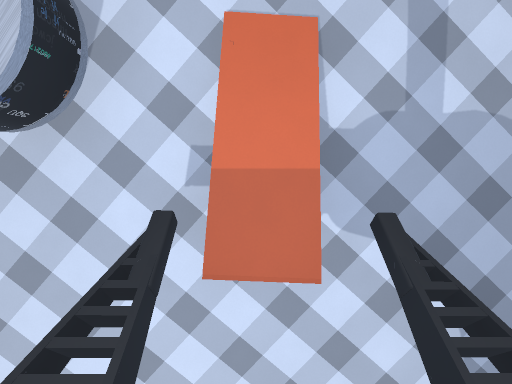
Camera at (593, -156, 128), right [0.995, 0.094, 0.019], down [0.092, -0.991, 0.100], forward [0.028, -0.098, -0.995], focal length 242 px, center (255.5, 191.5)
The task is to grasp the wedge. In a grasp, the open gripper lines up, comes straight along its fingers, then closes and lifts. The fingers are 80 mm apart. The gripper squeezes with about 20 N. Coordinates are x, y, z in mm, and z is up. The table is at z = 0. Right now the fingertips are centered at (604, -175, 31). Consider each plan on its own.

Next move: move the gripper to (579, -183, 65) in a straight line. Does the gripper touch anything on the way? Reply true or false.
false

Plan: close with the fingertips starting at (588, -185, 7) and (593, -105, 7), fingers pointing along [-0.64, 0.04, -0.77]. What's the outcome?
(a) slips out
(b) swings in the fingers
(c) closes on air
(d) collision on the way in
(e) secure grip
d

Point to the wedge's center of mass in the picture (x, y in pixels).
(264, 170)

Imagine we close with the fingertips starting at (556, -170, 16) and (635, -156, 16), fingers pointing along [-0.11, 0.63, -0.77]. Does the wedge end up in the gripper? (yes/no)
yes

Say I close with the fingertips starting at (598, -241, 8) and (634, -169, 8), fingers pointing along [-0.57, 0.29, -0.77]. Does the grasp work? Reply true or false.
false

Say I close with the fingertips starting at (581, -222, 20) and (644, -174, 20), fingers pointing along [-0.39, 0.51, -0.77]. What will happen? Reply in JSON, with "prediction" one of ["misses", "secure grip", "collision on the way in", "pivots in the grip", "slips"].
{"prediction": "slips"}

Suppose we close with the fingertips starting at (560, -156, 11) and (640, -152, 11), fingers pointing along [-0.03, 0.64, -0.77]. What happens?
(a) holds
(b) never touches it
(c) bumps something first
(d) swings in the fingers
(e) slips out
a

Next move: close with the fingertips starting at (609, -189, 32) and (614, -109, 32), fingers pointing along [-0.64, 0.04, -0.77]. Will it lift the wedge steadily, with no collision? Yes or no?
No

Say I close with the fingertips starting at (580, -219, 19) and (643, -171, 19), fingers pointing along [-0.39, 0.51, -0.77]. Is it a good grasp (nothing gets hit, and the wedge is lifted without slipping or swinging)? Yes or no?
No

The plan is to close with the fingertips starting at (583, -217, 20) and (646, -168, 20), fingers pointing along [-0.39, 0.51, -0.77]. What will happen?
A finger catches its edge, and pushes it aside.

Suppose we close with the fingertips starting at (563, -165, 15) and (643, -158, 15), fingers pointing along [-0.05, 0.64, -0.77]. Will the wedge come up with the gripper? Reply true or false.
true

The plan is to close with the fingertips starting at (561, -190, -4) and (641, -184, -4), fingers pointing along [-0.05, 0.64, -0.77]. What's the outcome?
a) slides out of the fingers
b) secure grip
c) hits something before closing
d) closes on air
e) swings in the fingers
c

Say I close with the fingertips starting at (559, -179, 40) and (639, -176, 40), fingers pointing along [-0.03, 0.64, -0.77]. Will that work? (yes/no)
no
